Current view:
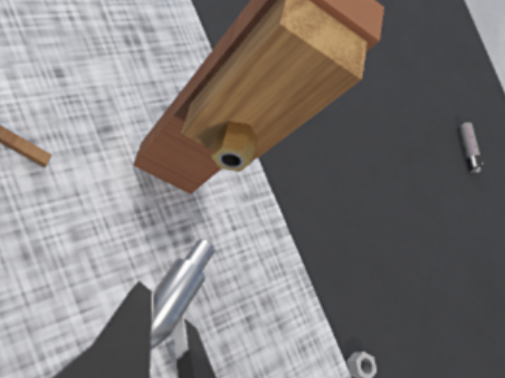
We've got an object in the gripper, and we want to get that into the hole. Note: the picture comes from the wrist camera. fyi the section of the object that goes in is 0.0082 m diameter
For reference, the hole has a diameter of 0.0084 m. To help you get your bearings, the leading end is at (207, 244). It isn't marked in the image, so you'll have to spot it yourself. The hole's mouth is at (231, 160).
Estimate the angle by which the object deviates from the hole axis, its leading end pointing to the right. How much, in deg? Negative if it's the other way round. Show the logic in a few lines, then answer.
Leading end at (207, 244)
30 mm back along its center line: (167, 304)
If it were straight, that would be at (188, 316)
The difference has a component of 22.7 px to the left
At about 2.77 px/mm, that's 22.7 / 2.77 = 8.2 mm
Its tail end leans asin(8.2 / 30) = 16° that way, so its leading end points to the right
Answer: 16
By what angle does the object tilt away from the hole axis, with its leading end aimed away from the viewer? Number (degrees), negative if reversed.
8
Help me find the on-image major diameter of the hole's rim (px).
20
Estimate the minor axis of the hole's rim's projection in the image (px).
12
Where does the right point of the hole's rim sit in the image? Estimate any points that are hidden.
(241, 162)
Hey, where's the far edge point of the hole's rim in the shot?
(229, 166)
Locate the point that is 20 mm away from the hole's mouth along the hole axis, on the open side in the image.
(220, 201)
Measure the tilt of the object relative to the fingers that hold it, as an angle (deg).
51
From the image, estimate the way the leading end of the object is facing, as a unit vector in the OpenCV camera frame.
[0.51, -0.74, 0.45]
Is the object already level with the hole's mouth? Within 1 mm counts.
no
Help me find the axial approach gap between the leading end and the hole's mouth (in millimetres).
39.6
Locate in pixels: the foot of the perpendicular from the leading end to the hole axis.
(209, 243)
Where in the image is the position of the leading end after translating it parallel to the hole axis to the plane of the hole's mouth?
(228, 161)
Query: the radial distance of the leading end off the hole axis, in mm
1.5
